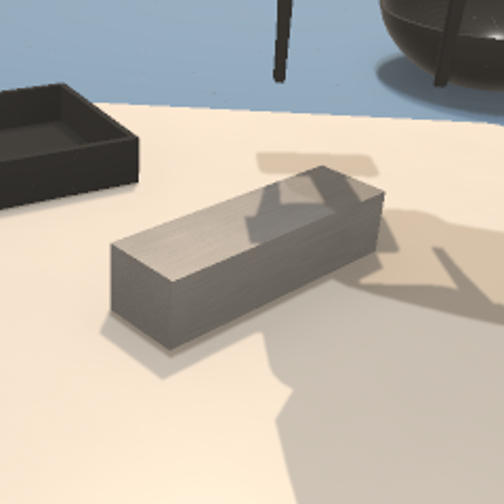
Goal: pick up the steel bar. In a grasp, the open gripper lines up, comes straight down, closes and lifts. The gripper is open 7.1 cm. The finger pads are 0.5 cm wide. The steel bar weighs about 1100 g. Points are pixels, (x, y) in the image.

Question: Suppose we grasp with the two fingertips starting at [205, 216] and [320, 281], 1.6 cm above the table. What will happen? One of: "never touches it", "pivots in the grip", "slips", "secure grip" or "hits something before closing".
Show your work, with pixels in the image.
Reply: Way in: clear.
The fingers overlap it by 1.5 cm from their tips.
Width at the pads: 3.6 cm
Once gripped, the pads press on it head-on.
Weight: about 1100 g
Center of mass: [254, 247], 0.1 cm horizontally from the middle of where it's gripped
The pads can hold that.
Answer: secure grip
